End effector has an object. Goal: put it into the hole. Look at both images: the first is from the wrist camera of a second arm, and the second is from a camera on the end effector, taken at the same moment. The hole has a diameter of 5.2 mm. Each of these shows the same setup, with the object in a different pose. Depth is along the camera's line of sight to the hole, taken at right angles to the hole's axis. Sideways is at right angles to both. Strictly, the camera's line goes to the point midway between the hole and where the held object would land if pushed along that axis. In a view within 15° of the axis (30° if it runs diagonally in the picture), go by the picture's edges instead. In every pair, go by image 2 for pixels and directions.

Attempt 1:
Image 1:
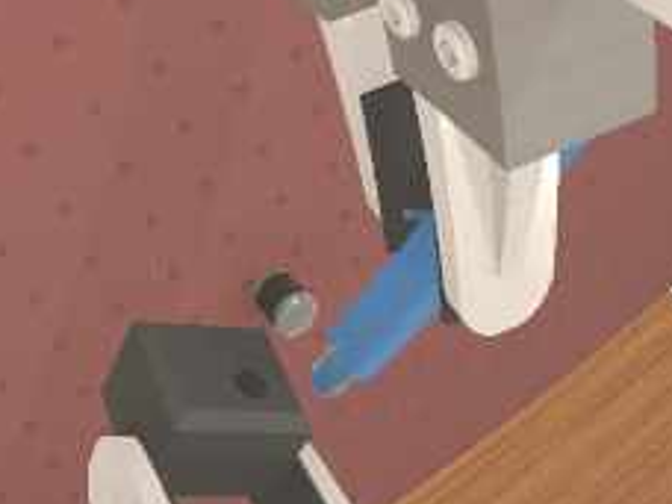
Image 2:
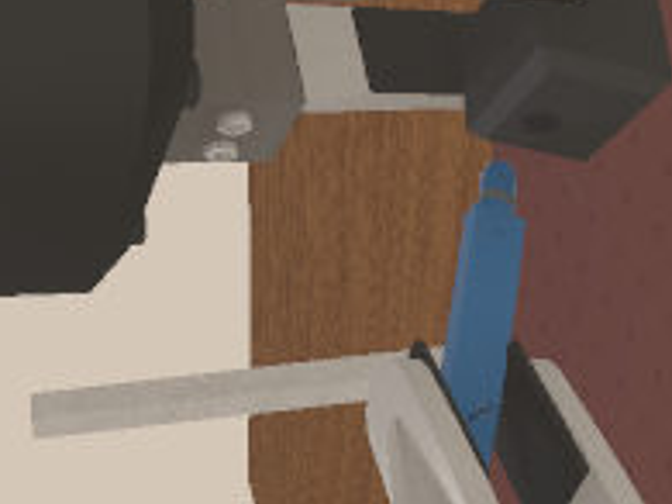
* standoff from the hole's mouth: 0.9 mm

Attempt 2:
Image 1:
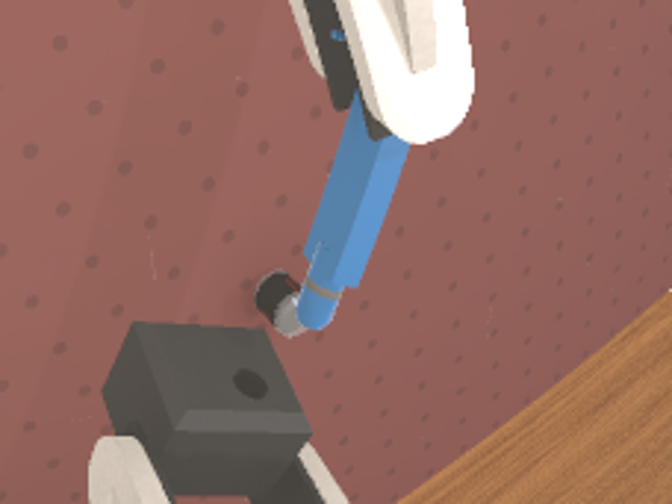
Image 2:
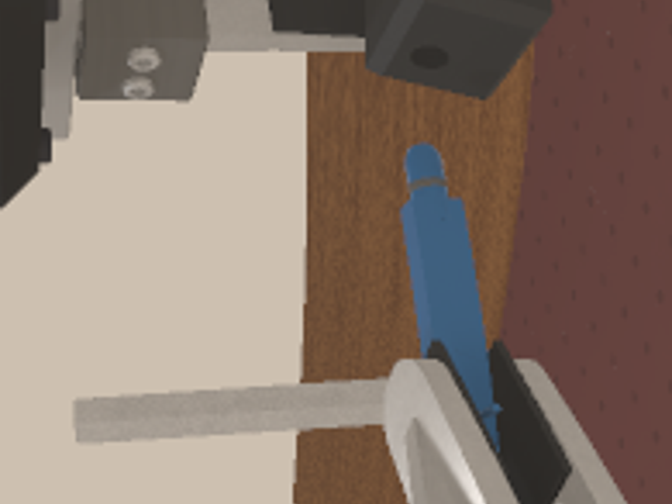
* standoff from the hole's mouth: 11.8 mm

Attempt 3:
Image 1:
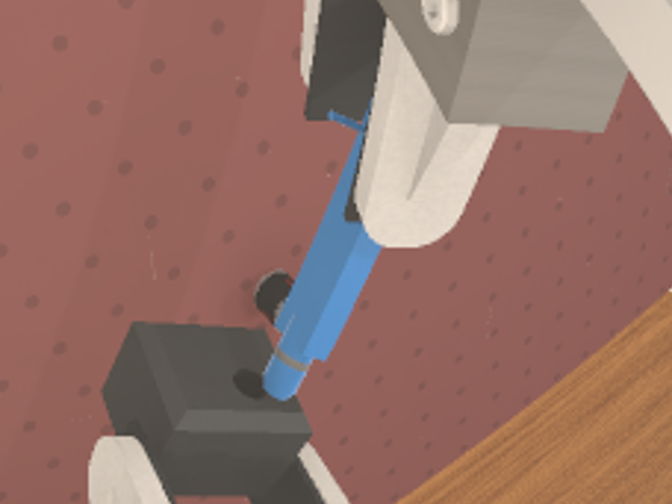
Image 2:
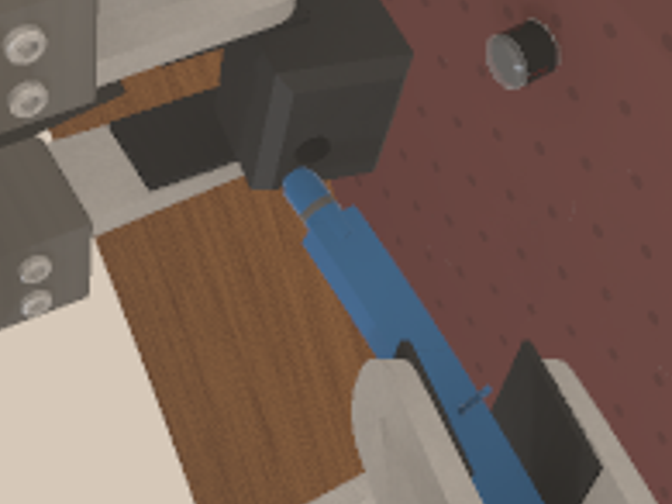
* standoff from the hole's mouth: 2.2 mm

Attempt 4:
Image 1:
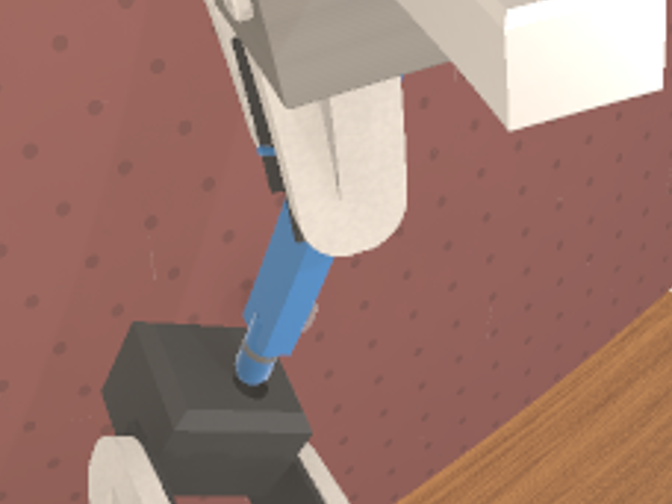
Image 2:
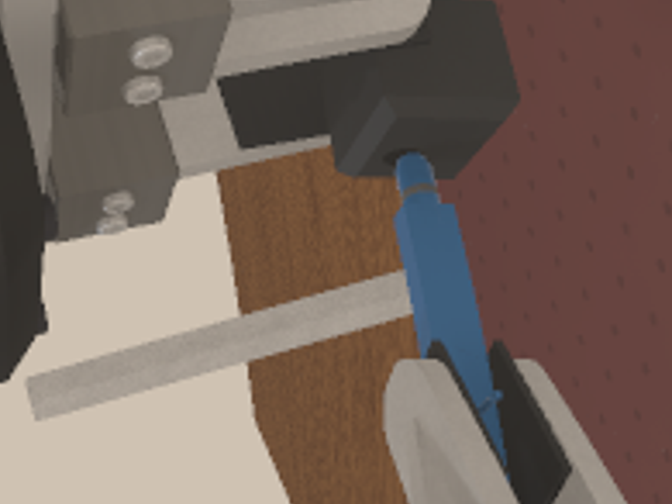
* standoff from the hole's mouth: 0.3 mm
